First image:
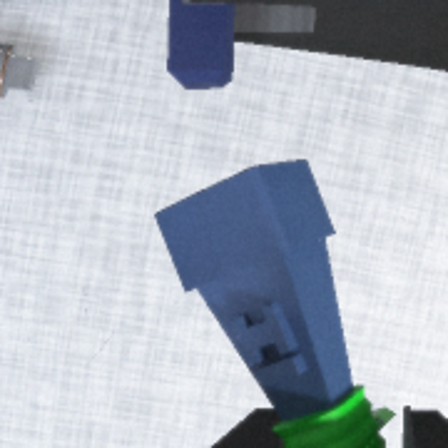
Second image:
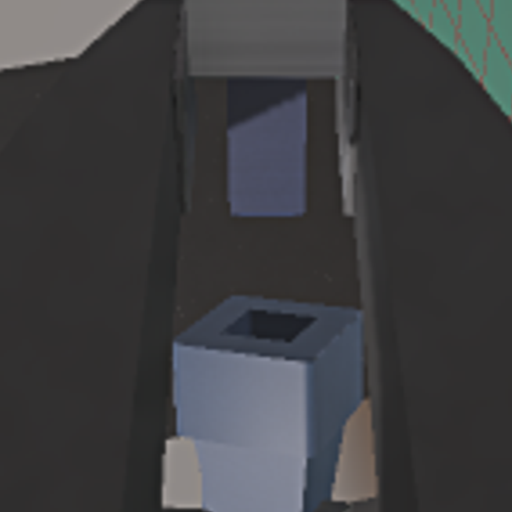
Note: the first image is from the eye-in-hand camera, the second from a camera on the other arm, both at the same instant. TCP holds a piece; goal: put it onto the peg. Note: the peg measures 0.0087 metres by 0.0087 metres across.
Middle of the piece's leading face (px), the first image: (231, 184)
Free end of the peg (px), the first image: (200, 85)
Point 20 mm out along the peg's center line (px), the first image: (199, 215)
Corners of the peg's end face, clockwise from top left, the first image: (179, 83), (215, 81), (221, 88), (186, 89)
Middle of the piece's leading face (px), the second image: (269, 325)
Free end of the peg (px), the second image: (267, 202)
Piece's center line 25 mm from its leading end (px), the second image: (274, 501)
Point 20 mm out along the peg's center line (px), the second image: (268, 326)
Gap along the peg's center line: 15 mm
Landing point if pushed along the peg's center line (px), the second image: (269, 227)
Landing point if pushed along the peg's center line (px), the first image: (232, 85)

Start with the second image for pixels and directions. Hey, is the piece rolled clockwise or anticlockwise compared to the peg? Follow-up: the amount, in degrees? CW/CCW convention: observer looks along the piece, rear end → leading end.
Anticlockwise, 23 degrees

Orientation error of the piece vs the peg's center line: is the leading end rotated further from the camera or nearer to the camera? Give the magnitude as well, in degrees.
Further, 21 degrees

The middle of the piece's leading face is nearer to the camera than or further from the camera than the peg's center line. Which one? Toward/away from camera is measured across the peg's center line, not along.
Nearer

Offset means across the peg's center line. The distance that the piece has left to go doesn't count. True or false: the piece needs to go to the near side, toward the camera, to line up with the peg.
False

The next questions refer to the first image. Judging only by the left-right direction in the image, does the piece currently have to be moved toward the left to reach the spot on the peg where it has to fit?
Yes

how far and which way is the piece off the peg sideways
5 mm right
